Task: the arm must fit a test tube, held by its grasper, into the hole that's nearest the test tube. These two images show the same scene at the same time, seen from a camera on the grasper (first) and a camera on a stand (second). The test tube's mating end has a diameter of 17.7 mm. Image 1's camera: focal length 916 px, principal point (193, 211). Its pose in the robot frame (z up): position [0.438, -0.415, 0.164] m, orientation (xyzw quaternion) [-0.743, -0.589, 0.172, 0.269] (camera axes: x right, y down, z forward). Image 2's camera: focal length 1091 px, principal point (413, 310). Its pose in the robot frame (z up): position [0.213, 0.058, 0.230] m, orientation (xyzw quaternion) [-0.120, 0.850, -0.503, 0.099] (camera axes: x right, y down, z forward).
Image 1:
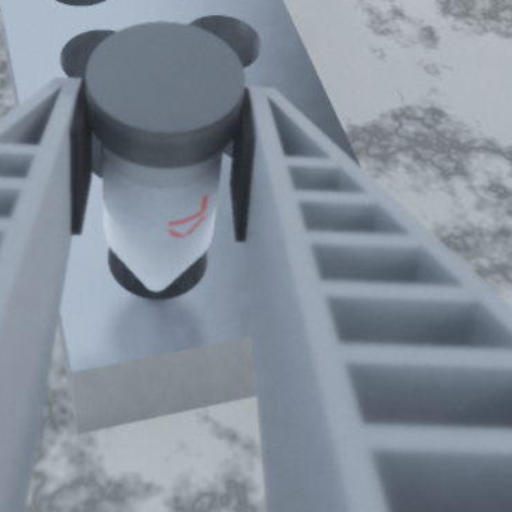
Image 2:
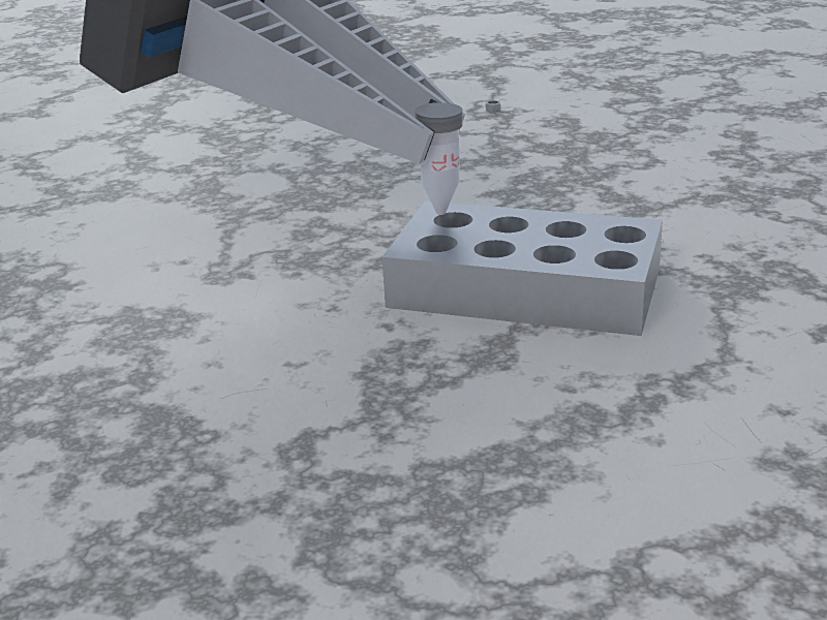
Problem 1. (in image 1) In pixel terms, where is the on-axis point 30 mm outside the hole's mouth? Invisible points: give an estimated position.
(163, 149)
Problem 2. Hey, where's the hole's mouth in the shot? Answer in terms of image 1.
(157, 256)
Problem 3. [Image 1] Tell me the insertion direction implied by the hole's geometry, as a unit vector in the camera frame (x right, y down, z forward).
[-0.06, 0.60, 0.80]
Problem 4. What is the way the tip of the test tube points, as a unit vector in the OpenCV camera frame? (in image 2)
[0.03, 0.88, 0.48]
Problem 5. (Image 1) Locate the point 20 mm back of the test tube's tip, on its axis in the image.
(159, 211)
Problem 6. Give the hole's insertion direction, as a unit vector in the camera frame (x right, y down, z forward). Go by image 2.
[0.05, 0.88, 0.47]
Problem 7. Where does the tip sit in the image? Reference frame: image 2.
(441, 212)
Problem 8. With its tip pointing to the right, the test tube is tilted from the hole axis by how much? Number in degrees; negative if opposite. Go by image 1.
0
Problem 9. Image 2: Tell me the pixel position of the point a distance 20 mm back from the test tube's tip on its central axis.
(440, 172)
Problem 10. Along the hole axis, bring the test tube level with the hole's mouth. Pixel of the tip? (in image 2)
(441, 217)
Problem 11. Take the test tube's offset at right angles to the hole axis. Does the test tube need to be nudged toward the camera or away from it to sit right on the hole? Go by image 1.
Away from it
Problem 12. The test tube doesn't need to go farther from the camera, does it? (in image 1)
Yes, it does.
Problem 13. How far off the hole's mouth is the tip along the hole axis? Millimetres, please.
2.2 mm
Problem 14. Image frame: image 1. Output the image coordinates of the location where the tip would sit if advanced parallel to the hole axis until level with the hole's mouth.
(156, 287)
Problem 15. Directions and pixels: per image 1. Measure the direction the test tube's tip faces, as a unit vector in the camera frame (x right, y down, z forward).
[-0.06, 0.61, 0.79]
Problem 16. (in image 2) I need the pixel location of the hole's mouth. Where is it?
(453, 219)
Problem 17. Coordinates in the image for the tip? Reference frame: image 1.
(156, 280)
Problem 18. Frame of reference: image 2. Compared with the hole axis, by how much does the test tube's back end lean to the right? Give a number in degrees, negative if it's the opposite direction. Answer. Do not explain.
1
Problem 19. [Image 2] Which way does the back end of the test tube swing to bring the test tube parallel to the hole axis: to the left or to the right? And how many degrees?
1° left
